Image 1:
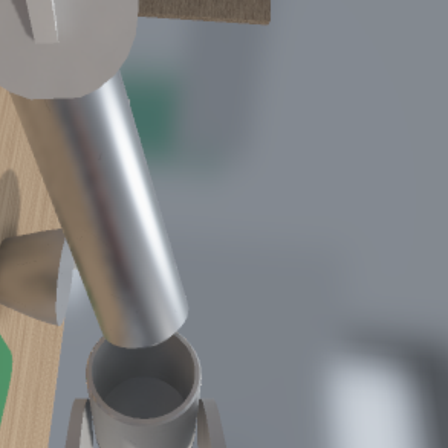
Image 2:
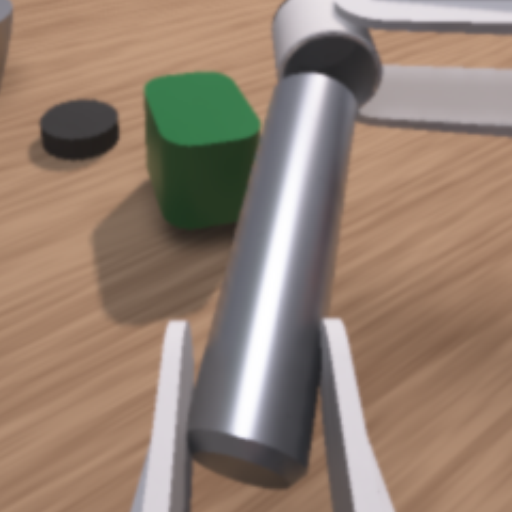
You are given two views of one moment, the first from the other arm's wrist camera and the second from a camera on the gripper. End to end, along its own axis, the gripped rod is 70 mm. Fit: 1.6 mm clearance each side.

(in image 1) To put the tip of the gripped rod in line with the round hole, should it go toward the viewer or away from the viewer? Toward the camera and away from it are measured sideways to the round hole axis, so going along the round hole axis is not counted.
Toward
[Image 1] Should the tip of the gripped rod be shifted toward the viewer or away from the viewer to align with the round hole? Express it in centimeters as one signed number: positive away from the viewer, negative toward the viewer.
-0.43
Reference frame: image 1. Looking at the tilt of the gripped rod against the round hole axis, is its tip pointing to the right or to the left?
Right
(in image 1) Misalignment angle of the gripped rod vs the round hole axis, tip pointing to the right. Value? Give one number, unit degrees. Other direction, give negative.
+15
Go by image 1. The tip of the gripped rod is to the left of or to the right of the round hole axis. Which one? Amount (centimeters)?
Right, 0.09 cm
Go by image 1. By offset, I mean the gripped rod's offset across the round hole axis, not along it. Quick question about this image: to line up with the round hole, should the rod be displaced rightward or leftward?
It should be displaced leftward.
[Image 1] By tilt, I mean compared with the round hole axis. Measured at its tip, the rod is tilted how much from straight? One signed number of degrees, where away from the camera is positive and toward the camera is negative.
-15°
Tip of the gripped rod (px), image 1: x=146, y=323
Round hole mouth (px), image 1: x=143, y=367
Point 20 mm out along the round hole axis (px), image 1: x=141, y=304
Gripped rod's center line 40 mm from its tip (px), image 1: x=84, y=138
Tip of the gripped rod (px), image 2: x=315, y=96
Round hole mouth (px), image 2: x=329, y=76
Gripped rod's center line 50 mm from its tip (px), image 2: x=268, y=329
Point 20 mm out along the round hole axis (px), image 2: x=343, y=131
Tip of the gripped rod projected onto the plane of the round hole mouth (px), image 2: x=310, y=73
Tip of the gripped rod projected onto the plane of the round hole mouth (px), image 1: x=147, y=349
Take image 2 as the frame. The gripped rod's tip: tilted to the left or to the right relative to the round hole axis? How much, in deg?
Right, 17°
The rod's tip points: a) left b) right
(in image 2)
b
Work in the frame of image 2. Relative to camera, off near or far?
Near
